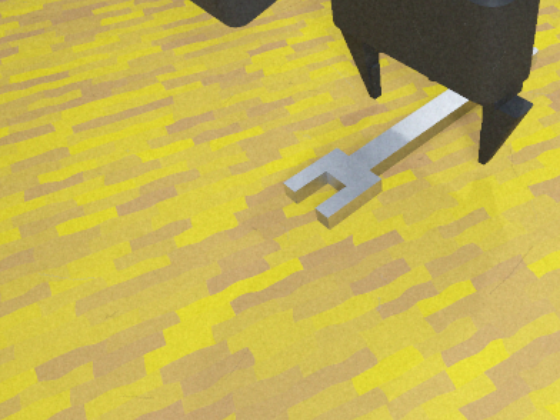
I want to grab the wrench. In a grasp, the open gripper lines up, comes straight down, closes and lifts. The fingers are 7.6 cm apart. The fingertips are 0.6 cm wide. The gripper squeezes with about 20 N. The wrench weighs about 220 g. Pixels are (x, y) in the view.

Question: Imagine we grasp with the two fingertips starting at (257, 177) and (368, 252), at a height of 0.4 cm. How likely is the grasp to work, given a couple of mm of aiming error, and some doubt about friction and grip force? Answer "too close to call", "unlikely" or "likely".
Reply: too close to call
